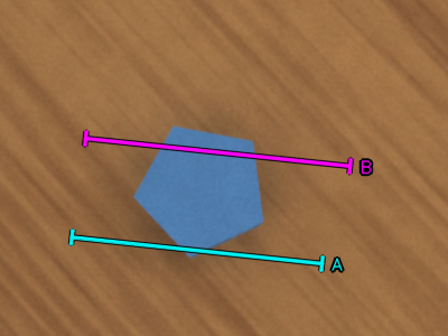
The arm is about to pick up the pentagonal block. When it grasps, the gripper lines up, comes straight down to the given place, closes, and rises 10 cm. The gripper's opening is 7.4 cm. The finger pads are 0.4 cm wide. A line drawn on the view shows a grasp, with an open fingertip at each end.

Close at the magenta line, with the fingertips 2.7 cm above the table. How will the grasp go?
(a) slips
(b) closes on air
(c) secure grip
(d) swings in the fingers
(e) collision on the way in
b
